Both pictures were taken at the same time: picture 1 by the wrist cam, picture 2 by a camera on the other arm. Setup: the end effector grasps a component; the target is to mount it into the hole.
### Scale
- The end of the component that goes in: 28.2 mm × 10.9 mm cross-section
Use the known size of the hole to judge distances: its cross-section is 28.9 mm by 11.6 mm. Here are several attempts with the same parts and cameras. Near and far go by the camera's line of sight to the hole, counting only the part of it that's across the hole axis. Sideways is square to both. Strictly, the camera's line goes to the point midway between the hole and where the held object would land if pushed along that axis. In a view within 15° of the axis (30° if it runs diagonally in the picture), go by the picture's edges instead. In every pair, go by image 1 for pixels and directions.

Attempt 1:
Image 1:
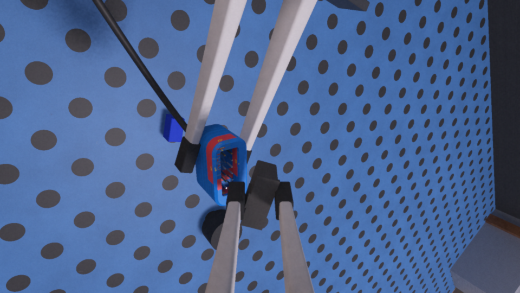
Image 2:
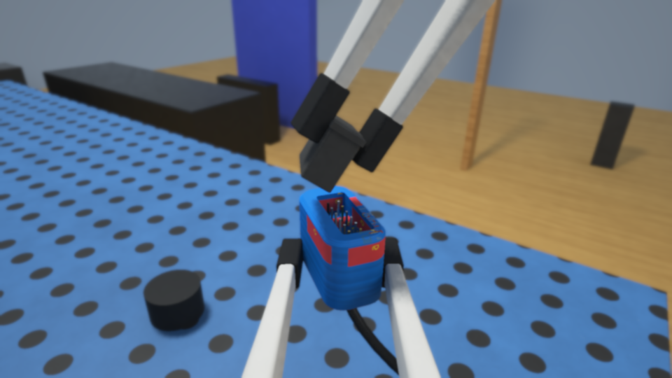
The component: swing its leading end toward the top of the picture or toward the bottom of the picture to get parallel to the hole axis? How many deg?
24° down

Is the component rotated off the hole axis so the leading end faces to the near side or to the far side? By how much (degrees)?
24° to the far side
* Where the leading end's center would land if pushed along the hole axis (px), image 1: [245, 172]

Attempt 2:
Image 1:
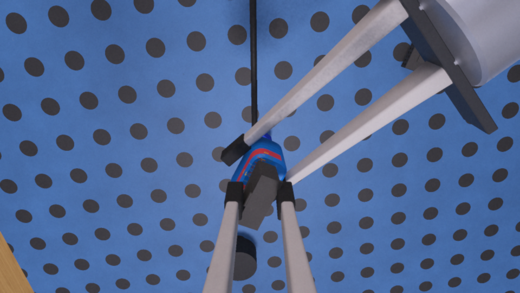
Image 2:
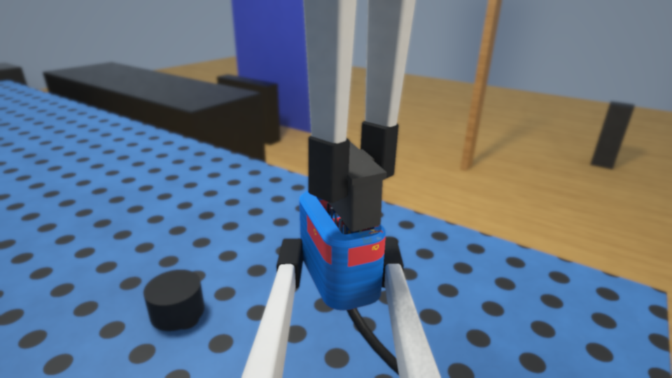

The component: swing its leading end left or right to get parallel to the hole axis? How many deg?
3° right

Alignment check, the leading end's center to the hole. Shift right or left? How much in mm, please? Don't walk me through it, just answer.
0.0 mm

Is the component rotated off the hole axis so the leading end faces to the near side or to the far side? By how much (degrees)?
1° to the far side
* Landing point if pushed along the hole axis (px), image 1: [256, 182]

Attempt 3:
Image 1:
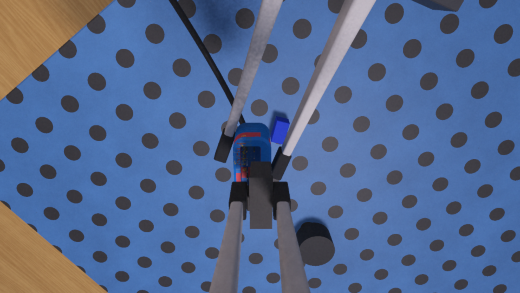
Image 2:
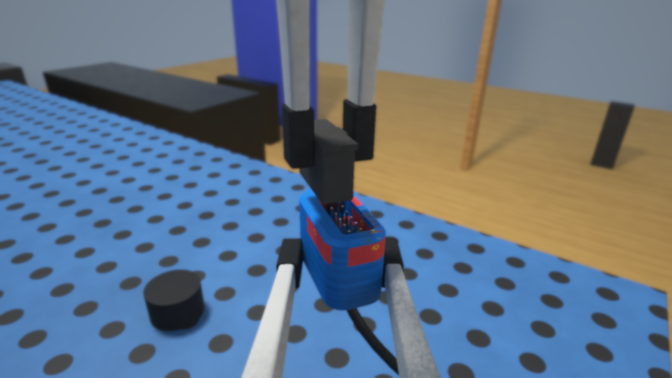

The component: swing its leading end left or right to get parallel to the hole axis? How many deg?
1° left

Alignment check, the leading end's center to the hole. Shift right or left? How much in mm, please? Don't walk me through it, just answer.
5.7 mm left

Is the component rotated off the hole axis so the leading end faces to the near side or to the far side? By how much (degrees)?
1° to the near side
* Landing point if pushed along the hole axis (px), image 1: [260, 176]
